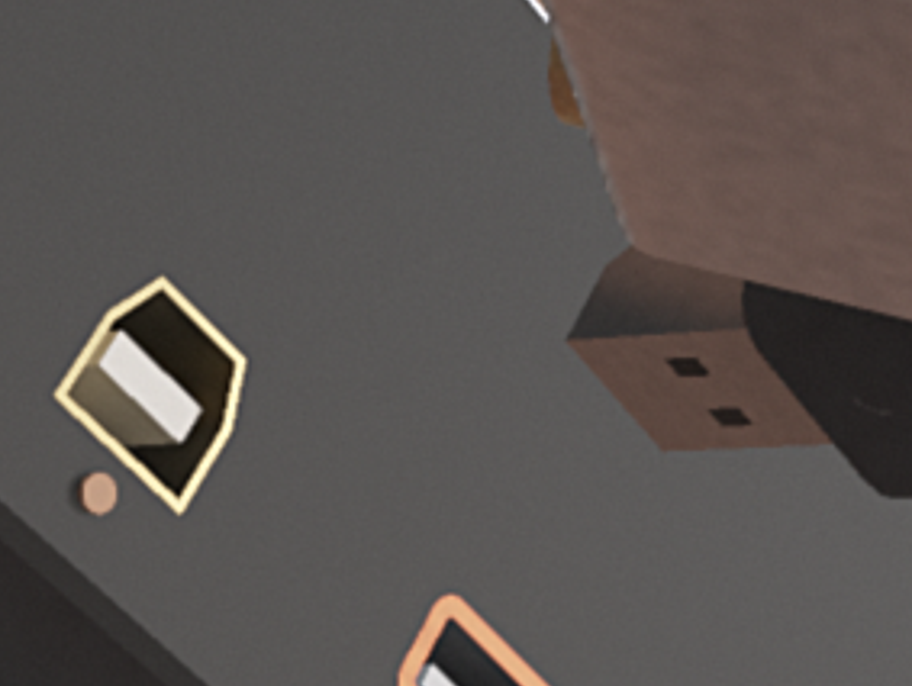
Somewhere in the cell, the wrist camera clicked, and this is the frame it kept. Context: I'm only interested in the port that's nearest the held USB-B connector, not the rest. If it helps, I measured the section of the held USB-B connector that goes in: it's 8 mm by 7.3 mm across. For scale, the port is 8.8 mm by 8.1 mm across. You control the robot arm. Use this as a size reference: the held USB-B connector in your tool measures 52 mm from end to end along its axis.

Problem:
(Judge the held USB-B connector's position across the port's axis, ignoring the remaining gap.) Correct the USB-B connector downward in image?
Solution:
Yes
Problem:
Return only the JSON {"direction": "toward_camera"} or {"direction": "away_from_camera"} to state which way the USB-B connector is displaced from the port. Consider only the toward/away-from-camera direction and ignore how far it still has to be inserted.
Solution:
{"direction": "toward_camera"}
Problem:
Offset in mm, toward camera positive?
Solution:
0.7 mm
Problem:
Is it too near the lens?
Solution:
Yes
